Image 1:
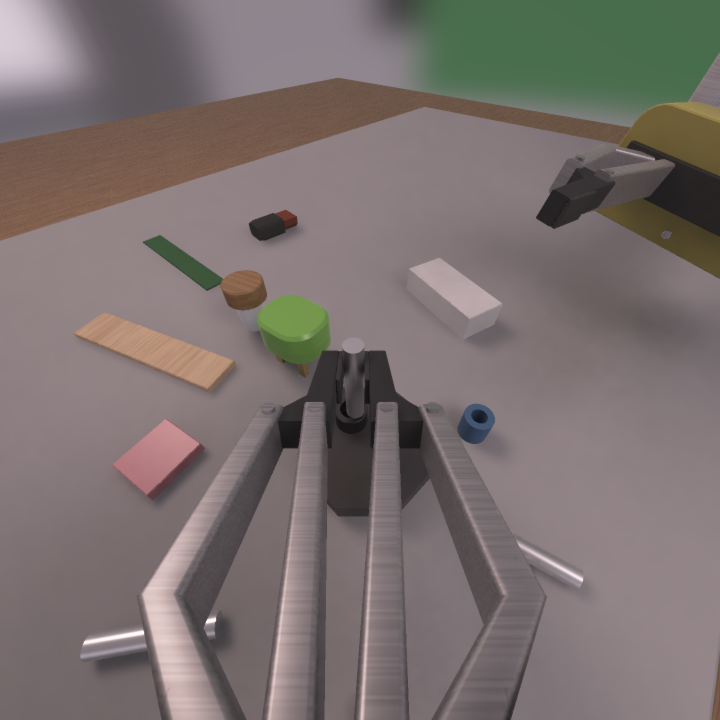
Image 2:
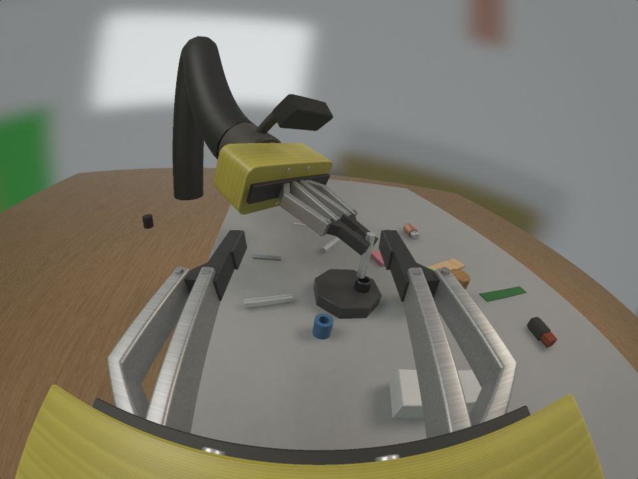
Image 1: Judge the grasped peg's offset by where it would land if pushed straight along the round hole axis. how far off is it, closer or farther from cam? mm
closer, 4.0 mm

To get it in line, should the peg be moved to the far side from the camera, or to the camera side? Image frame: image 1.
To the far side from the camera, 4.0 mm.

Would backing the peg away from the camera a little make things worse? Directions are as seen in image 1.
No

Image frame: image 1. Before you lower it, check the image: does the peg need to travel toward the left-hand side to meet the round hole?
Yes

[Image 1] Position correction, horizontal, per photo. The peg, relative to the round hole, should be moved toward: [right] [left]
Left
